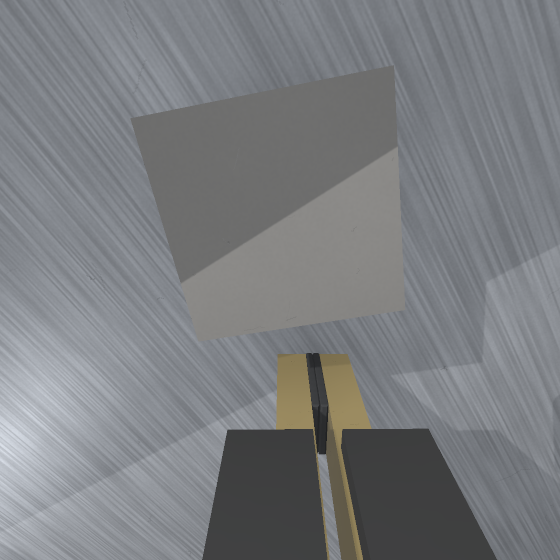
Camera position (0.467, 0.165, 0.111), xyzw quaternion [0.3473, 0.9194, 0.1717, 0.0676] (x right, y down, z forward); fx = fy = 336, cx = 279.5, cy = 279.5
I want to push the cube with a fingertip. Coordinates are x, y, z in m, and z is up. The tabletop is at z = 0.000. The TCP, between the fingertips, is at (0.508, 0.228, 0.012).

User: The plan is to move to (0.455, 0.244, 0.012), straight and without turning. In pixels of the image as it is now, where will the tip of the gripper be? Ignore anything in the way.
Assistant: (465, 315)

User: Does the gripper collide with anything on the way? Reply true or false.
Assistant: false

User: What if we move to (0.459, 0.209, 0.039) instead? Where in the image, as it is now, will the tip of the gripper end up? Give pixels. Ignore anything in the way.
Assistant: (433, 276)

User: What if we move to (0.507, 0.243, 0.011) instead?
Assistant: (337, 397)
